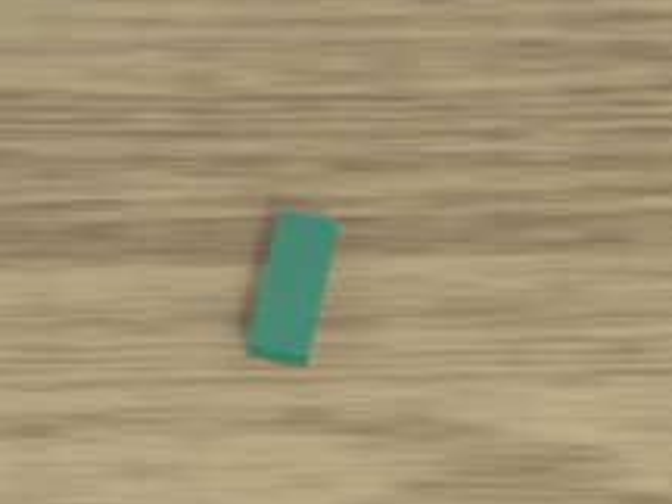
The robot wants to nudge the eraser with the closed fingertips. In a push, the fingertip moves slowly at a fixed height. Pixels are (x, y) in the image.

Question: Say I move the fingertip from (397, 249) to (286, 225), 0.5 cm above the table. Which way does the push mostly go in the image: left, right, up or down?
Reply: left

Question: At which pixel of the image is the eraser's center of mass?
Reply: (293, 288)

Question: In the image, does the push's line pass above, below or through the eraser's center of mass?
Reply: Above it

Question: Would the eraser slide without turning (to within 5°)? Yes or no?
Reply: No
